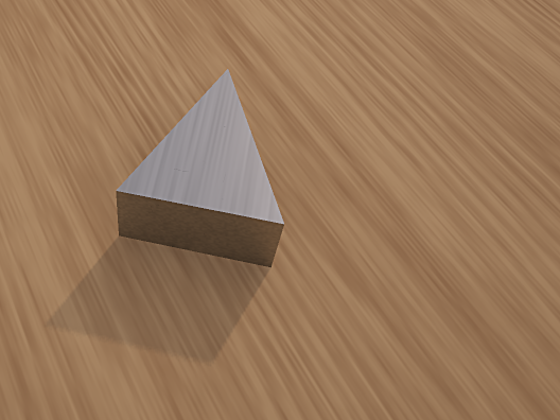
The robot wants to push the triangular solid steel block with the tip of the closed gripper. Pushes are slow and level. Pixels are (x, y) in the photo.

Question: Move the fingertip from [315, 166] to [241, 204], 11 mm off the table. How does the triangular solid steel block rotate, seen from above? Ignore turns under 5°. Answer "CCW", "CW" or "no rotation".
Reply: CW
